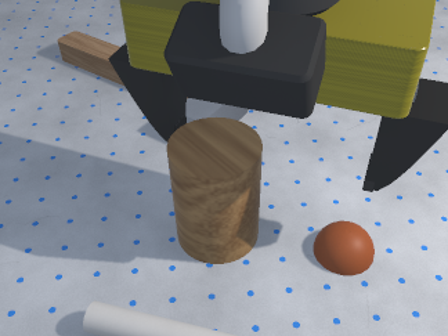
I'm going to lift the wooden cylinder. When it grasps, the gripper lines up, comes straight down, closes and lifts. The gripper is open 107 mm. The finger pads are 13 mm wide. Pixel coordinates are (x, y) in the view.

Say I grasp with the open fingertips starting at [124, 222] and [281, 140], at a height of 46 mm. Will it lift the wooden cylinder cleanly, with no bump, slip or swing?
Yes
